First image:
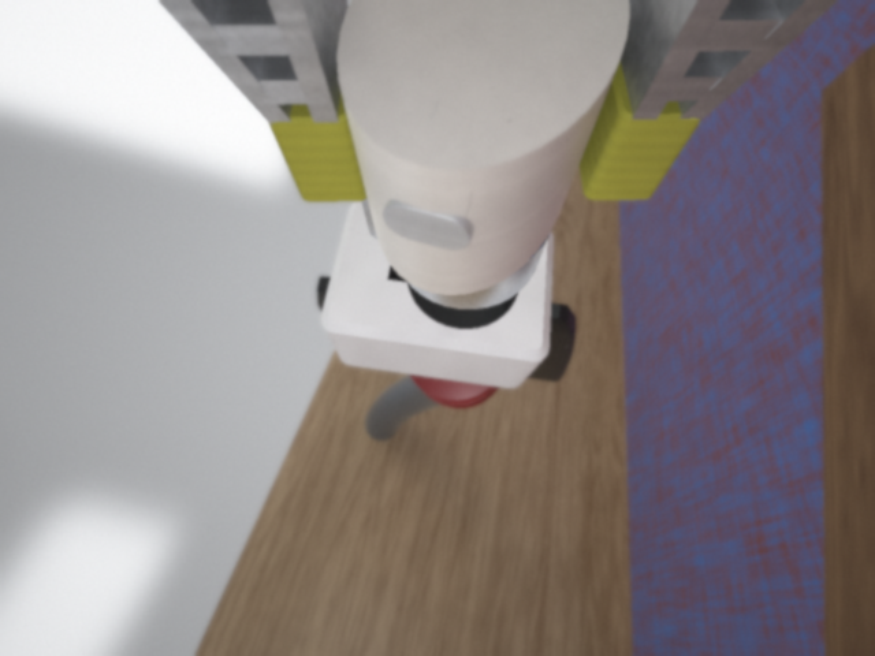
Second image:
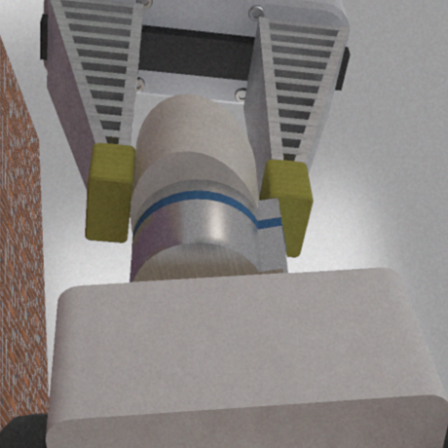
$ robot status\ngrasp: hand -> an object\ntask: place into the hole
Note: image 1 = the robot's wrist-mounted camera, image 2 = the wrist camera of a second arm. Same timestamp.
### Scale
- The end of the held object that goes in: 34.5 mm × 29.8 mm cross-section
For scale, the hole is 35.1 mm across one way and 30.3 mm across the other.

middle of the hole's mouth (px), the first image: [463, 276]
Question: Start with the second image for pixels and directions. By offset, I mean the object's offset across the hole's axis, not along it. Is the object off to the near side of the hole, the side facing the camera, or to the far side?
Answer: far
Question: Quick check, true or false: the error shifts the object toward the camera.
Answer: False
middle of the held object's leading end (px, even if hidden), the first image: [466, 247]
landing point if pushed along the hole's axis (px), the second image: [207, 383]
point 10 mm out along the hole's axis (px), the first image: [467, 257]
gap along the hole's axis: 26 mm
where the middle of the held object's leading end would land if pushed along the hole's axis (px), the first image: [456, 299]
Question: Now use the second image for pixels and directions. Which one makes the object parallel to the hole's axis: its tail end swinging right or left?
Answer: left
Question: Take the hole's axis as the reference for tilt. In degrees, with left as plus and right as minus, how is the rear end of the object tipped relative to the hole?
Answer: -3.5°
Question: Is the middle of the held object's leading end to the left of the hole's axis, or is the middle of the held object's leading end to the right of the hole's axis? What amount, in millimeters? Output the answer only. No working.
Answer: 1 mm right
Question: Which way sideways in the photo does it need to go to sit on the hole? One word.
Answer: left
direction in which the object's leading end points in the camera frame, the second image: [0.02, 0.61, -0.79]
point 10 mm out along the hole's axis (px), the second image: [197, 320]
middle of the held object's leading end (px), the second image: [198, 294]
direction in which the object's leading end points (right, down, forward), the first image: [0.01, 0.38, 0.92]
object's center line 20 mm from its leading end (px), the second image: [197, 235]
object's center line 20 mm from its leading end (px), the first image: [472, 179]
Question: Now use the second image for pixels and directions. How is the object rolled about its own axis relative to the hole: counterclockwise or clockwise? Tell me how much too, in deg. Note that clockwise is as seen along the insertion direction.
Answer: 9.8° clockwise
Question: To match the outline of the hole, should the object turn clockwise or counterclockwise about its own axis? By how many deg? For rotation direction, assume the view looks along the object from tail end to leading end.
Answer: 9.8° counterclockwise
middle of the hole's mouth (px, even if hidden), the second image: [200, 357]
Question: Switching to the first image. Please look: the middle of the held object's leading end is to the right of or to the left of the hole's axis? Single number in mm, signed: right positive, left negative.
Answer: -1
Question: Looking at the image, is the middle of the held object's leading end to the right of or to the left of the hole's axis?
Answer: left
